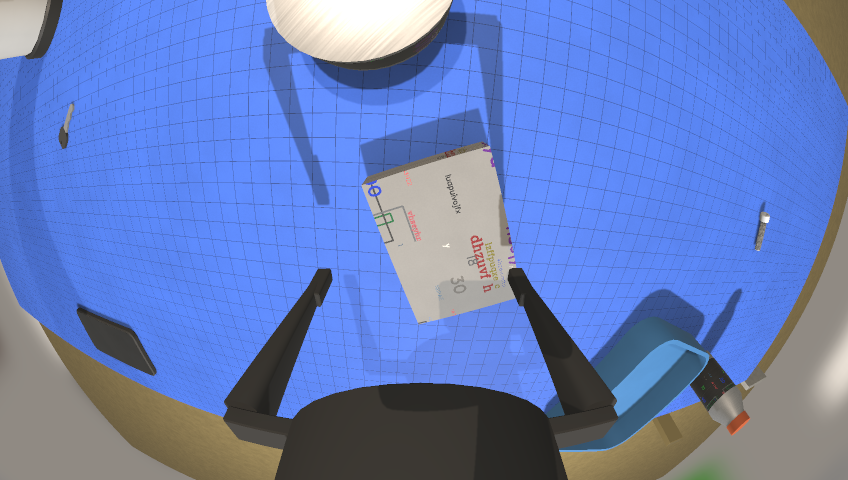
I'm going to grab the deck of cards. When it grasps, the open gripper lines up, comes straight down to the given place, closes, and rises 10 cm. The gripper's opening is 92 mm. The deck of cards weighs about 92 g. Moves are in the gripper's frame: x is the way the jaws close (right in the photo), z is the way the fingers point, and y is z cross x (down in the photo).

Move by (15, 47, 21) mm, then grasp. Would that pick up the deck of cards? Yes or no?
No
